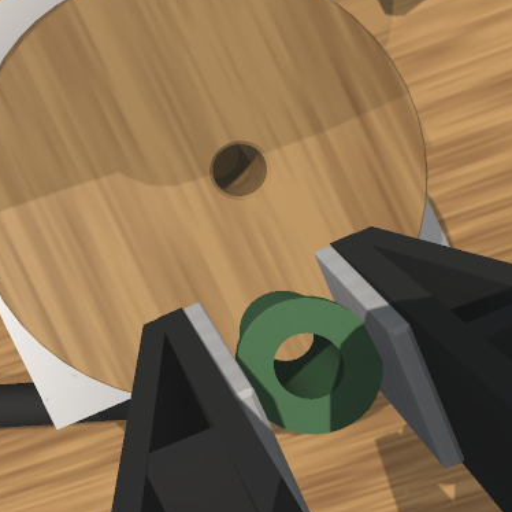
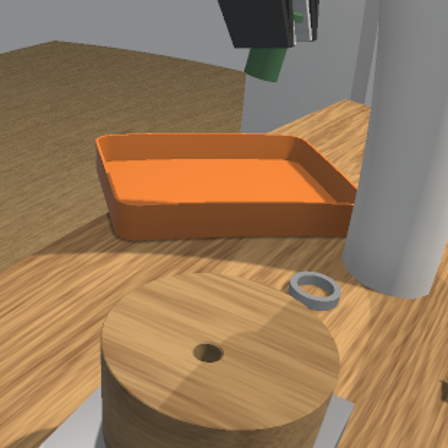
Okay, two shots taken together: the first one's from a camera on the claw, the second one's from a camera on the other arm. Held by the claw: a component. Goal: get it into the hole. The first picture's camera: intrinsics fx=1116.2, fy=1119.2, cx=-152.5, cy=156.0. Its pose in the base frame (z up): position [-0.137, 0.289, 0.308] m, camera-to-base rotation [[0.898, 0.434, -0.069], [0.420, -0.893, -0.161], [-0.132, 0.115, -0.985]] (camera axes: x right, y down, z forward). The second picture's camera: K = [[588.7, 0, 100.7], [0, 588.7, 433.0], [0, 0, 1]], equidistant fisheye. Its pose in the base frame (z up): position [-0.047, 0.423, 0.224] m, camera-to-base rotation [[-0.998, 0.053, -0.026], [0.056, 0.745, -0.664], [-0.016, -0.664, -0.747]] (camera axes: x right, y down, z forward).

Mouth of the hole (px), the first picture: (240,170)
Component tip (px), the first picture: (284,333)
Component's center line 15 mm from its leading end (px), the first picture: (302,357)
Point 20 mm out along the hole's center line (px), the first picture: (267,186)
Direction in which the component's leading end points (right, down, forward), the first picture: [0.26, 0.00, 0.96]
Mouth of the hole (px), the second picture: (207,351)
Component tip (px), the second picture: (260,75)
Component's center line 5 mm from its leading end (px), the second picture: (265,58)
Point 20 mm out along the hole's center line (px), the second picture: (214,300)
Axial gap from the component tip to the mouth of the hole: 85.2 mm
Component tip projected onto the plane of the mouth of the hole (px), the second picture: (227,328)
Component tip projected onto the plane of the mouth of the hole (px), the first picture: (164,204)
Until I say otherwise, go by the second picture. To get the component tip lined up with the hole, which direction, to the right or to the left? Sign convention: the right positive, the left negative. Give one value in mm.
-5.3
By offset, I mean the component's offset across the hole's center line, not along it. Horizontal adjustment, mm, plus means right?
-5.3 mm
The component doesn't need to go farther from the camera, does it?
No, it doesn't.
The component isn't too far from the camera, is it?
Yes, it is.
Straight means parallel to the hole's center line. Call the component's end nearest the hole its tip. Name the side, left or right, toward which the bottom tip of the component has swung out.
left
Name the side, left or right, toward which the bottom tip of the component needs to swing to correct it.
right
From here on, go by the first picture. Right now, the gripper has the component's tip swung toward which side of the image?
Right
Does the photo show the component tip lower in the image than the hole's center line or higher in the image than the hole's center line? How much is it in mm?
Lower, 6.4 mm
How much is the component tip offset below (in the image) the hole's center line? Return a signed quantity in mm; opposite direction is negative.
6.4
